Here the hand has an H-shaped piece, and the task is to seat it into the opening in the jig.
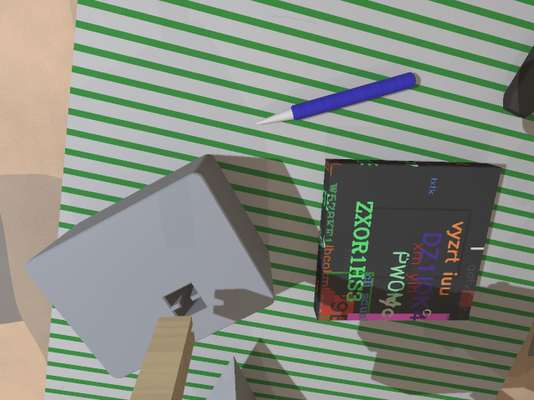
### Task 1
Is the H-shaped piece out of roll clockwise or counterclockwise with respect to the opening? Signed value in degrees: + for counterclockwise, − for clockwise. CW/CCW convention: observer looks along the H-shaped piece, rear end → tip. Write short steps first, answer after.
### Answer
Across its tip, its midline runs from [161, 328] to [193, 328]
Matched to the opening, that would run from [164, 333] to [190, 322]
So it's rolled about 26° clockwise
So: -26
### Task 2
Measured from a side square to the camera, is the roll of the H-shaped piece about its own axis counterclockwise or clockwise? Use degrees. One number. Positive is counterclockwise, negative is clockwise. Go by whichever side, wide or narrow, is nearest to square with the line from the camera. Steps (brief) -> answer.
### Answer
Across its tip, its midline runs from [161, 328] to [193, 328]
Square to the camera, that would run from [161, 324] to [193, 331]
So it's rolled about 19° counterclockwise
So: 19
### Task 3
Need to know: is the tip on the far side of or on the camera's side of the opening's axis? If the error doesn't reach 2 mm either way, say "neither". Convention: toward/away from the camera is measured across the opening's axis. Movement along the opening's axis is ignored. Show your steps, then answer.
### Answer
Tip at [177, 328], opening at [185, 302]
Gap along the axis ≈ 22.5 mm
Pushed straight in, it lands at [187, 295]
Its miss has a component of 7.1 px towards the camera
Scale that way ≈ 2.05 px/mm
Offset = 7.1 / 2.05 = 3.5 mm
So: Camera's side
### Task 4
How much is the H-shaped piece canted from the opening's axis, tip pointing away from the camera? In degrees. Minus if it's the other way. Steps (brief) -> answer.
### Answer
If it were straight, the H-shaped piece would be seen about 37° from end-on
It's seen about 47° from end-on
Its rear end leans 47 - 37 = 10° away from the camera, so its tip points towards the camera
So: -10
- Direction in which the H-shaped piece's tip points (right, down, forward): [-0.01, -0.44, 0.90]
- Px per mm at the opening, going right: 2.3
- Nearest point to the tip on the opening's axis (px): [175, 336]
